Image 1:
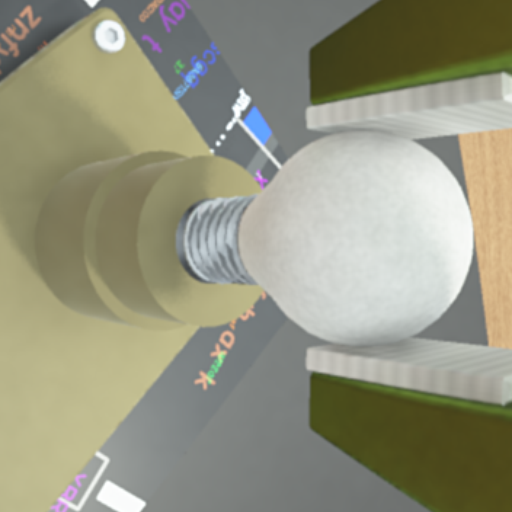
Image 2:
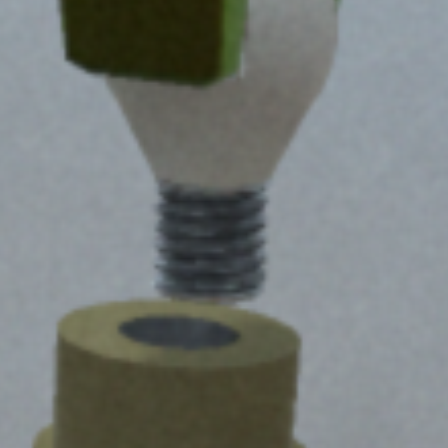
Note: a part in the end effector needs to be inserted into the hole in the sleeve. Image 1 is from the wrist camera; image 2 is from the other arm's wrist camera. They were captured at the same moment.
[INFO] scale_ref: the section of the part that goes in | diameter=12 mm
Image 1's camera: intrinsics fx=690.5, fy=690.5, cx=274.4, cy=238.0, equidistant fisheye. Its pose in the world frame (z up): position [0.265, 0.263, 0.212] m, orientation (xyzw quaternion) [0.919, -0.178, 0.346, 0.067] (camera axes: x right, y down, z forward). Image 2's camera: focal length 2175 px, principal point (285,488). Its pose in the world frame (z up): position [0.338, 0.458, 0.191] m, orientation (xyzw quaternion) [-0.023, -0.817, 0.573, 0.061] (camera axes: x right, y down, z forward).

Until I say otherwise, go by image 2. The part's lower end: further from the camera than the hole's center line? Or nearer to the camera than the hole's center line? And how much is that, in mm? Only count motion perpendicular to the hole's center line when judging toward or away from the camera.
Nearer, 1 mm
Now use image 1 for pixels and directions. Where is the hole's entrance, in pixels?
(211,241)
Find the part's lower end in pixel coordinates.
(215,240)
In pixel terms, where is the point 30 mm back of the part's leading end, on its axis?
(388,237)
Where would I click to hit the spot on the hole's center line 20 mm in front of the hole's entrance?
(305,241)
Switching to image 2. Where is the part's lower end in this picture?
(209,289)
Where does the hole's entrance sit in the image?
(179,332)
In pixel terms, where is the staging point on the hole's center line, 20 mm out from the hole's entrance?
(190,141)
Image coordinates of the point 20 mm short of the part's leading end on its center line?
(213,95)
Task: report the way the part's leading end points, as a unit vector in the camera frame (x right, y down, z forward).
[-0.04, 0.94, 0.34]
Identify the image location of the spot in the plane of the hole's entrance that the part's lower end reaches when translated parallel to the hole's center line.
(206,336)
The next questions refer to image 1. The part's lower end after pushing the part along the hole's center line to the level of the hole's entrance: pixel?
(195,240)
